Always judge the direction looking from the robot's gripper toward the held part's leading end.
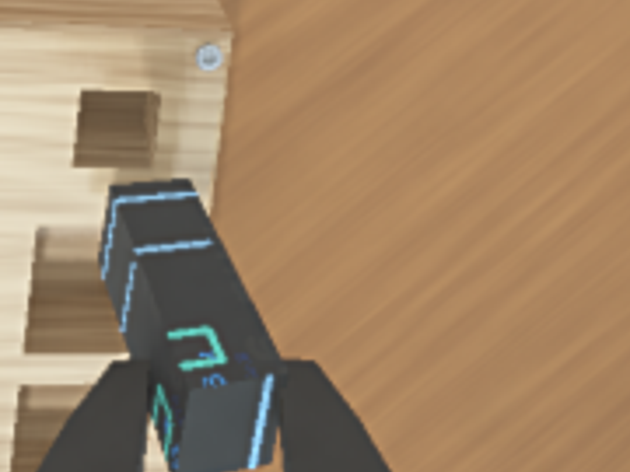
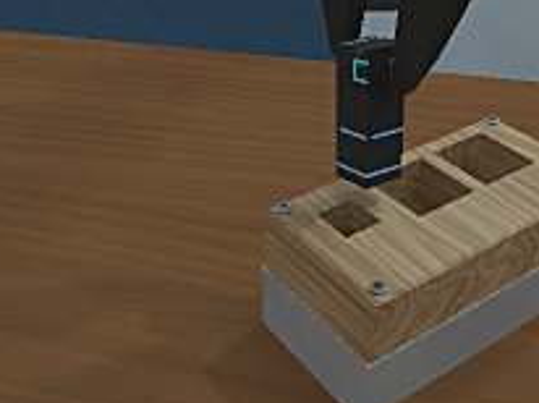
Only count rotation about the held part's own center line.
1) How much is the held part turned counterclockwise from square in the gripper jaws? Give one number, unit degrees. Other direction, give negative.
-9.8
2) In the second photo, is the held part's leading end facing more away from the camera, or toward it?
away
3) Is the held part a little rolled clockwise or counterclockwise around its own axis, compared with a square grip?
clockwise
